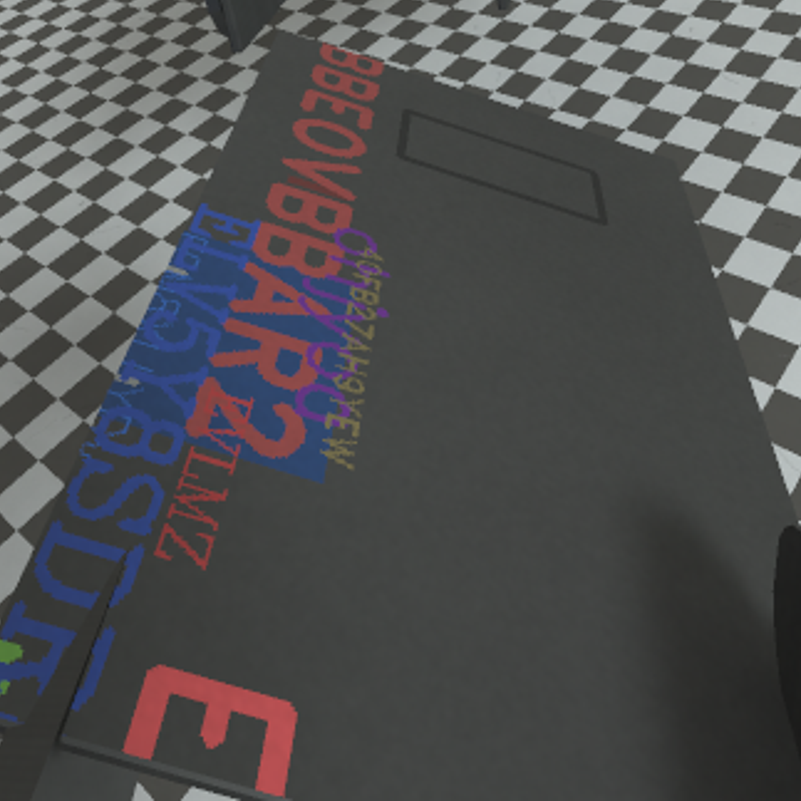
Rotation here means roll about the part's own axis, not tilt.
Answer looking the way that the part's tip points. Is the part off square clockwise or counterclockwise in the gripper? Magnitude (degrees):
19° clockwise
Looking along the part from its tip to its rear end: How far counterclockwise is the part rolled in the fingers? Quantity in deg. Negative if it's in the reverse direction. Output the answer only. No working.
19
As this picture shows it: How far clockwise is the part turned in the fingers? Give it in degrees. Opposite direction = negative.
19
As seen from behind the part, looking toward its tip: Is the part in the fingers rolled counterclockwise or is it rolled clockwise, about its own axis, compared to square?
Clockwise
